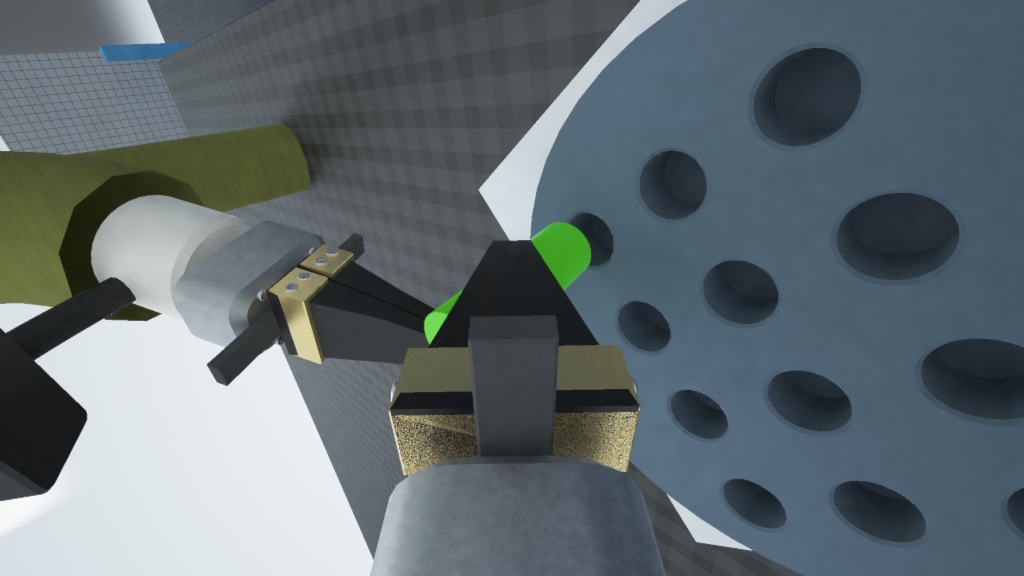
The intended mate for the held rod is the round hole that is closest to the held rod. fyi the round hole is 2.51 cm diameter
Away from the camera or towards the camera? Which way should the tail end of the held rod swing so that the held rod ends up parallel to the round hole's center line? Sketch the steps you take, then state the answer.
Tip at (564, 249)
10 mm back along its center line: (553, 259)
If it were straight, that would be at (550, 257)
The difference has a component of 1.1 px towards the camera
At about 1.7 px/mm, that's 1.1 / 1.7 = 0.6 mm
Its tail end leans asin(0.6 / 10) = 3° that way, so its tip points away from the camera
Answer: away

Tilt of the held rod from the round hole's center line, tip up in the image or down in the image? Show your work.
Tip at (564, 249)
10 mm back along its center line: (553, 259)
If it were straight, that would be at (550, 257)
The difference has a component of 3.0 px down in the image
At about 2.41 px/mm, that's 3.0 / 2.41 = 1.2 mm
Its tail end leans asin(1.2 / 10) = 7° that way, so its tip points up in the image
Answer: up
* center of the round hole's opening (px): (587, 241)
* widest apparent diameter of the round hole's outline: 56 px
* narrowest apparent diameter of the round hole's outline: 44 px
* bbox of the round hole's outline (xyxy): [564, 213, 612, 267]
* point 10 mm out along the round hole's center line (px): (574, 248)
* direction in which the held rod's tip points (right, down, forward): [0.58, -0.48, 0.66]
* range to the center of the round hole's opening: 19.3 cm
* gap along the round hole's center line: 13.3 mm
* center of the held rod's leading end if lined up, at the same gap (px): (569, 251)
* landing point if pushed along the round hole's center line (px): (582, 239)
